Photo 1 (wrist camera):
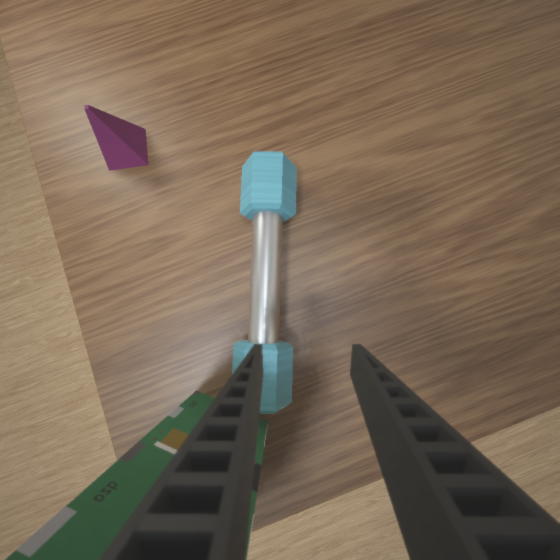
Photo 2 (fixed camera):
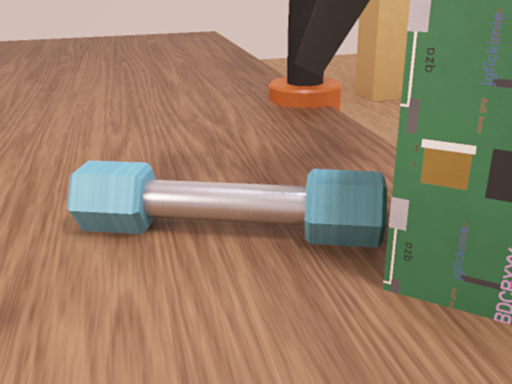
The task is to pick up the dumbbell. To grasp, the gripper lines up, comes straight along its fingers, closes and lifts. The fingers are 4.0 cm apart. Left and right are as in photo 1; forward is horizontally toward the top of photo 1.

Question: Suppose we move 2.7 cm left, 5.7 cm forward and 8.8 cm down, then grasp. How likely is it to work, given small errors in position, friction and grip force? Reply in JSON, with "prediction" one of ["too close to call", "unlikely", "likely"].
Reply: {"prediction": "likely"}

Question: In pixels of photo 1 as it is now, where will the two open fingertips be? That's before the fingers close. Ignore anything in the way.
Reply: (239, 269) and (288, 268)

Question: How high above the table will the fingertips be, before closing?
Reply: 1.4 cm
